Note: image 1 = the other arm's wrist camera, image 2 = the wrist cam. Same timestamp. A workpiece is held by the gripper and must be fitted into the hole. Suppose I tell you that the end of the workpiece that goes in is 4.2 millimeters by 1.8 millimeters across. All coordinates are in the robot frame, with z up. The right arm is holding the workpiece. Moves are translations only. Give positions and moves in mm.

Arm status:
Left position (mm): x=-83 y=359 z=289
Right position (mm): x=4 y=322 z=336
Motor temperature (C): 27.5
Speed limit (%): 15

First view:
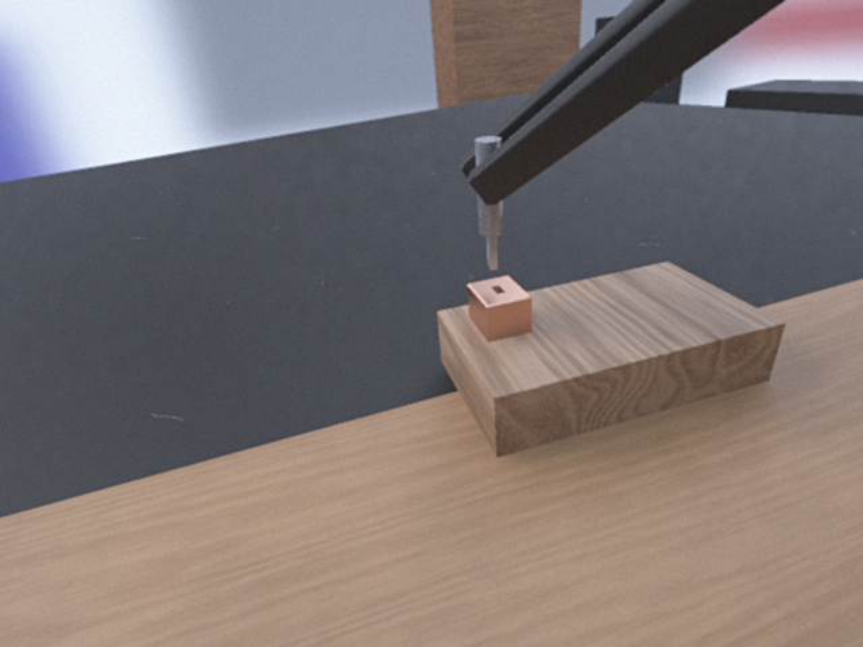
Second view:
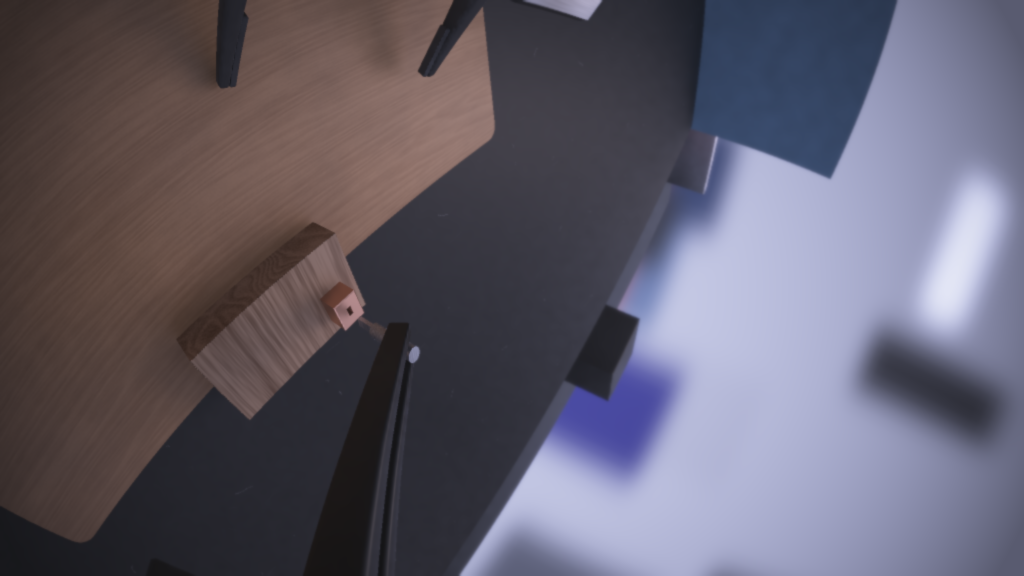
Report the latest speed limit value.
15%
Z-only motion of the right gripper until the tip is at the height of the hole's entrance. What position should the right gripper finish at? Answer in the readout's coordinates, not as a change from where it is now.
x=4 y=322 z=331
